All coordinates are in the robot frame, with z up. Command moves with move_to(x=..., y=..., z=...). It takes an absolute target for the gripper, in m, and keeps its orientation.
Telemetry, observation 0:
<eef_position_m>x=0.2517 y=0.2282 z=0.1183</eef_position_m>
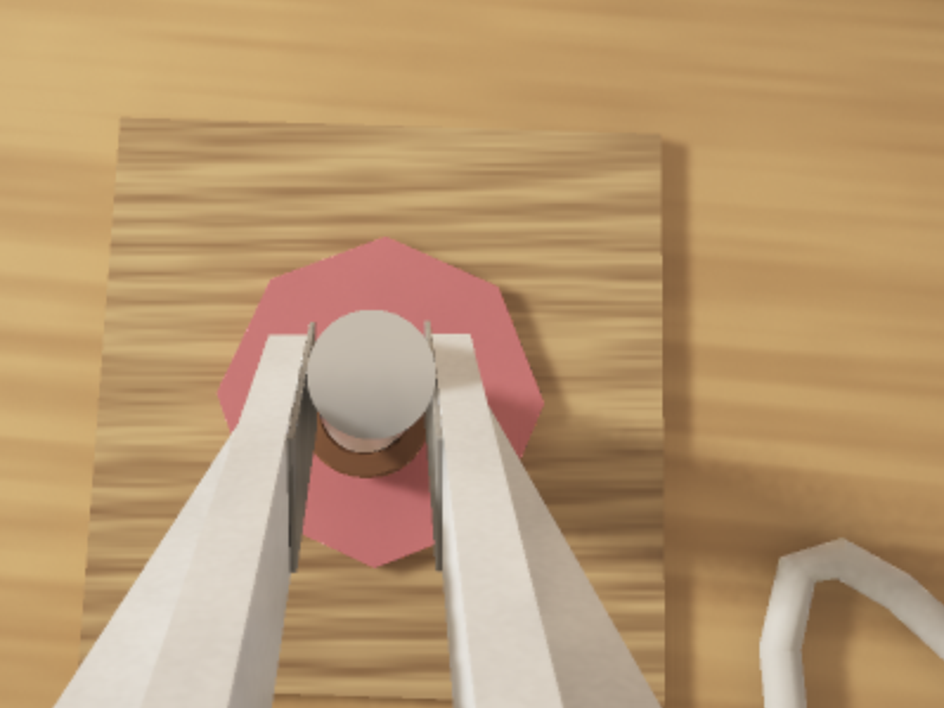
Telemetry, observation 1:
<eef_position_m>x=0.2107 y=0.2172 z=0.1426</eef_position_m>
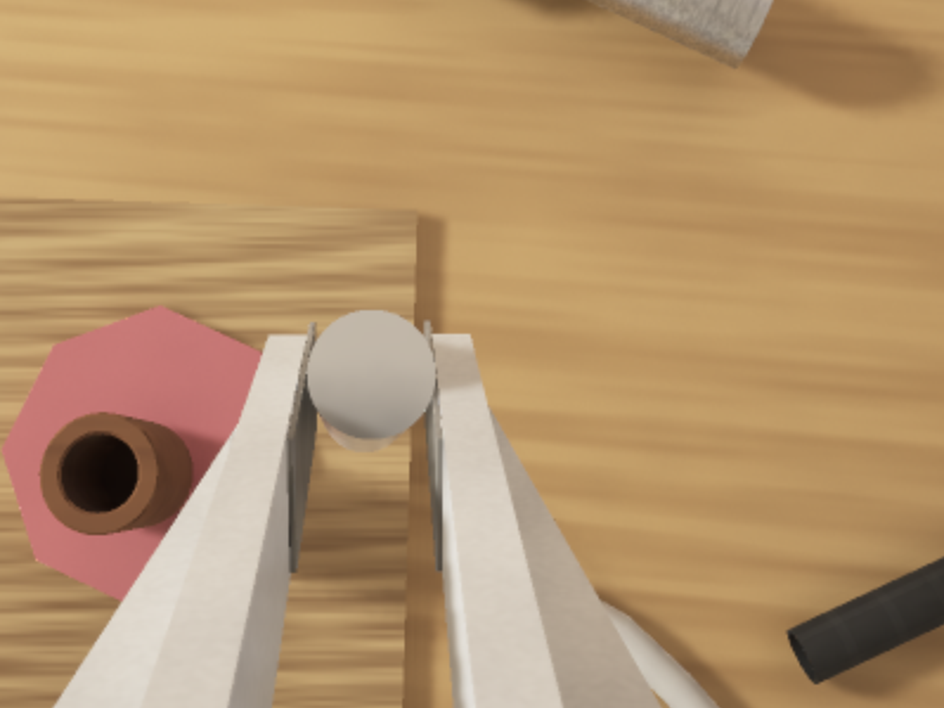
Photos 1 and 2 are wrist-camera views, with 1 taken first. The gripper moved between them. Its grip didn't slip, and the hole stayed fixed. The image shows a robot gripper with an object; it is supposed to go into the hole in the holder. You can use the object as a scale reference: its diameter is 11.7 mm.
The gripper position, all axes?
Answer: x=0.2107 y=0.2172 z=0.1426

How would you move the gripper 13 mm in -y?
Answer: move_to(x=0.2107, y=0.2042, z=0.1426)

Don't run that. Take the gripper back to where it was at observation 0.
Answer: move_to(x=0.2517, y=0.2282, z=0.1183)
